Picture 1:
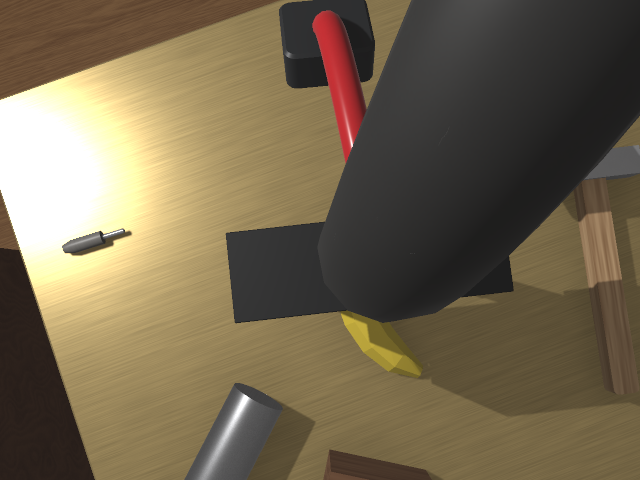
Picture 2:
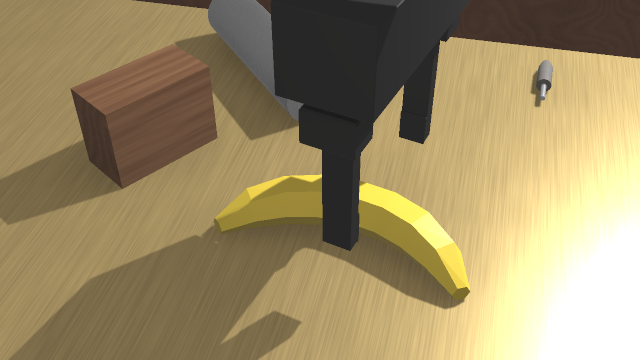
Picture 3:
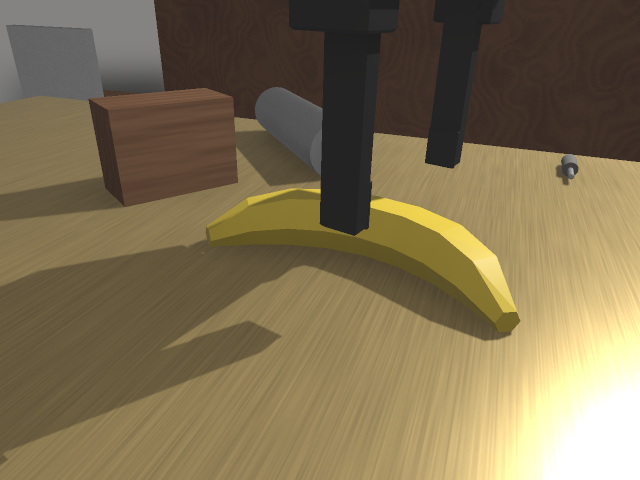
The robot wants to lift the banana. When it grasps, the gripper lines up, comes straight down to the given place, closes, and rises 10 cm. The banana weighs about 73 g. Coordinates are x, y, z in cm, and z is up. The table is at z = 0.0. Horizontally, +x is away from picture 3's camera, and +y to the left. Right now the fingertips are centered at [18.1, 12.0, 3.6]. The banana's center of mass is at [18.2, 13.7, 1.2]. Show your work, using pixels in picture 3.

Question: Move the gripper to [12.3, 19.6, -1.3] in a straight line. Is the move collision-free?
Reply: Path of the gripper's tip: [401, 190] to [224, 353]
Height above the table: 3.6 cm to -1.3 cm
After 4.0 cm, a finger hits the banana at [379, 208].
Answer: No.
